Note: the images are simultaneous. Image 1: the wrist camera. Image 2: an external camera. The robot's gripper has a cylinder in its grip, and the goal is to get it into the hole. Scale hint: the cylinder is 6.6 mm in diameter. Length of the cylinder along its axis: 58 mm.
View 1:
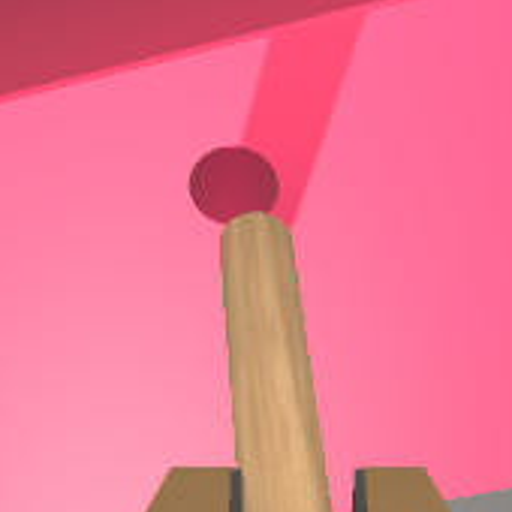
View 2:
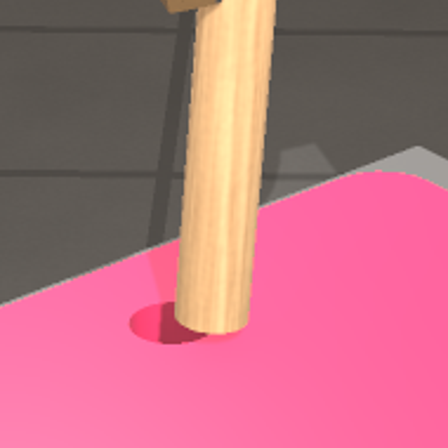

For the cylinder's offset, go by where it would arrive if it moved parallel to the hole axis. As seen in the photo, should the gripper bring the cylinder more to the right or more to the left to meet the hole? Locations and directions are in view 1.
It should bring it more to the left.

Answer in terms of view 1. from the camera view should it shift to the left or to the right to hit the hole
to the left

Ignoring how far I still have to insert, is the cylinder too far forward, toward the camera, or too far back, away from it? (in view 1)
It's too far back.

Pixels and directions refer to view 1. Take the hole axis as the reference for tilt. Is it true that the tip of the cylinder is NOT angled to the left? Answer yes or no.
no
